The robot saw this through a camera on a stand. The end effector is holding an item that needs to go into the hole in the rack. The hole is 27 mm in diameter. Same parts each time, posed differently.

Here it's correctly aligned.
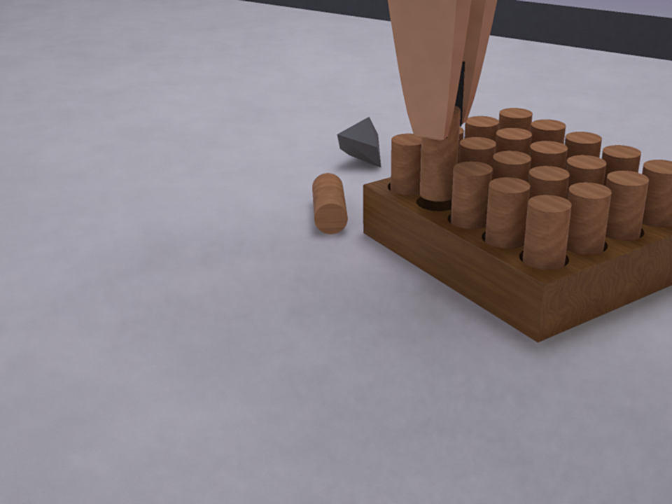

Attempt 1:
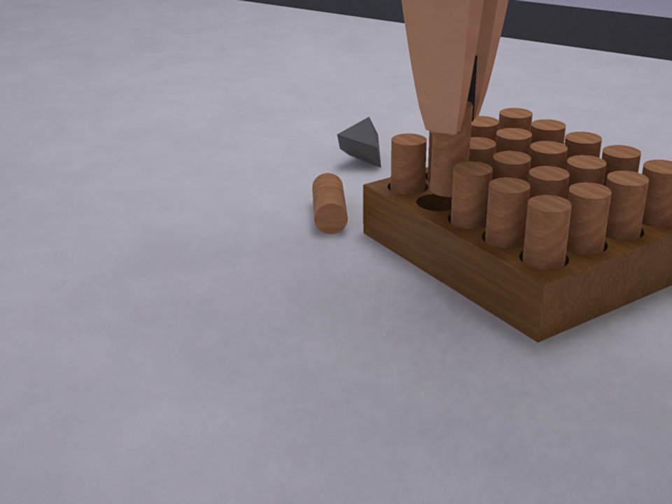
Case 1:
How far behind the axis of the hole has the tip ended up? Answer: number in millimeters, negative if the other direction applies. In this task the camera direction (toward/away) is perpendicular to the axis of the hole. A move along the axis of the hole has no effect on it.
-2.3
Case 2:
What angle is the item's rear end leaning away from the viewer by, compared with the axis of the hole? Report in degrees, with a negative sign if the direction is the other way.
1
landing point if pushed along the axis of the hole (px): [447, 204]
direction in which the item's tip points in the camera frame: [0.00, 0.90, 0.44]
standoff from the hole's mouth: 9.6 mm

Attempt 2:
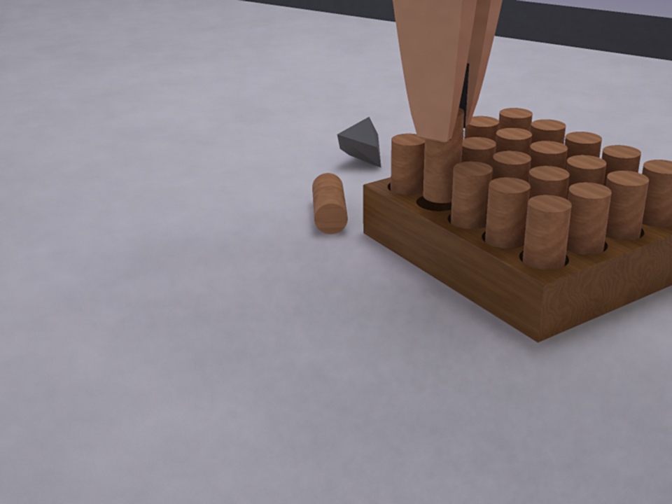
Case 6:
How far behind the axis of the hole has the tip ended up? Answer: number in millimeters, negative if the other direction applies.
-0.3
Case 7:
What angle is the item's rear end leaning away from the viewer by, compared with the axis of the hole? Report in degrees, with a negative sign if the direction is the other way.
0
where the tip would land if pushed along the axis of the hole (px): [441, 202]
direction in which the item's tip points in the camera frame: [0.01, 0.89, 0.46]
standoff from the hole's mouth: 4.8 mm

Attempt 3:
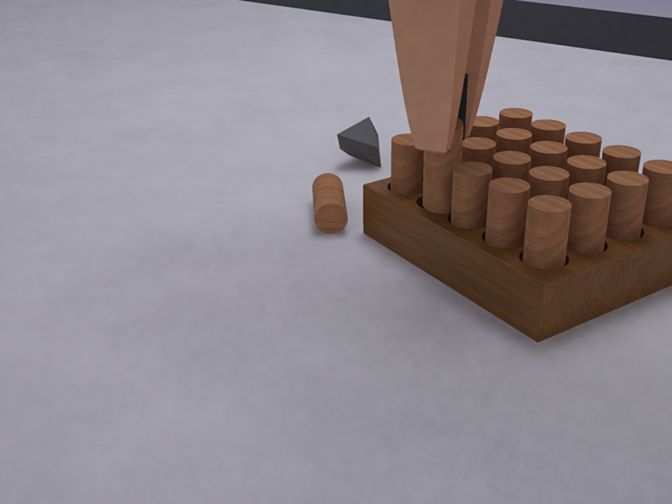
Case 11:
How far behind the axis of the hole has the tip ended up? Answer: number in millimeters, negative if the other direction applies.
-5.9
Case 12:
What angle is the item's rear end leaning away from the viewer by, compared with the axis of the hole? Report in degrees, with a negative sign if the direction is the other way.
-7
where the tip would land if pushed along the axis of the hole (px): [441, 206]
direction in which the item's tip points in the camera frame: [0.03, 0.83, 0.56]
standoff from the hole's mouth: 1.5 mm

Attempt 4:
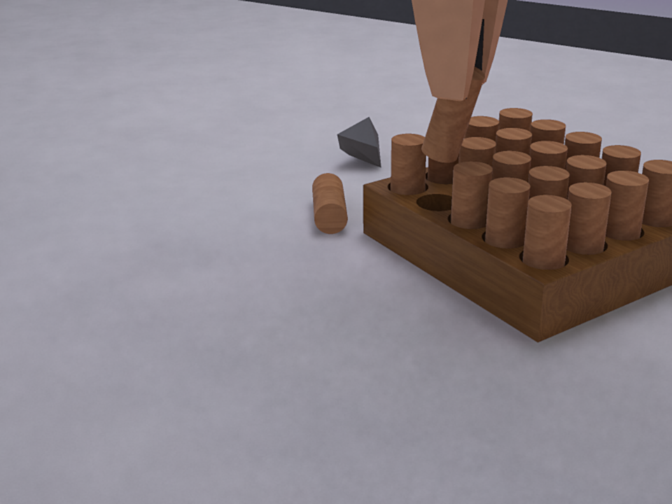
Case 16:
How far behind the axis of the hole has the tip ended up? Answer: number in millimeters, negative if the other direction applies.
0.1
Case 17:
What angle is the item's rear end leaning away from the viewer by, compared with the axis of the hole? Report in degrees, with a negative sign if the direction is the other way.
-7
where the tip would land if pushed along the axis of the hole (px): [437, 202]
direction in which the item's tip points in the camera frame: [-0.22, 0.79, 0.57]
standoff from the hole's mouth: 33.0 mm

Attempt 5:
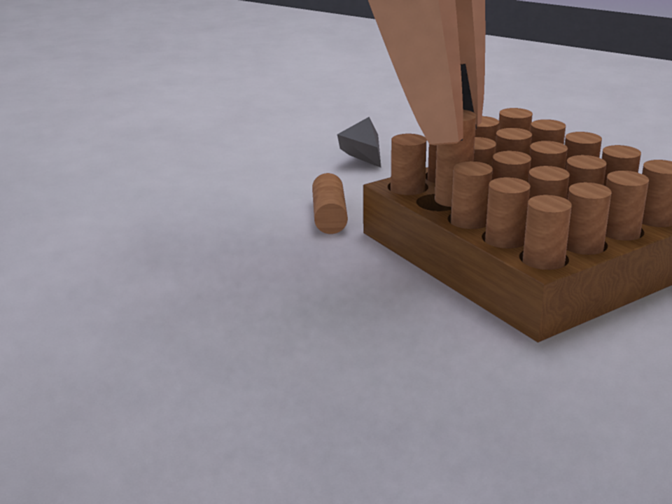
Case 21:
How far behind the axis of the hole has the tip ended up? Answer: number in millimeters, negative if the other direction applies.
-1.2
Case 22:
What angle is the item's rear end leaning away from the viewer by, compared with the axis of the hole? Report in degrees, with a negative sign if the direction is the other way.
0
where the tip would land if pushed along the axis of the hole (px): [452, 203]
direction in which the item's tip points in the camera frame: [0.01, 0.89, 0.46]
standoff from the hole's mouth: 2.9 mm
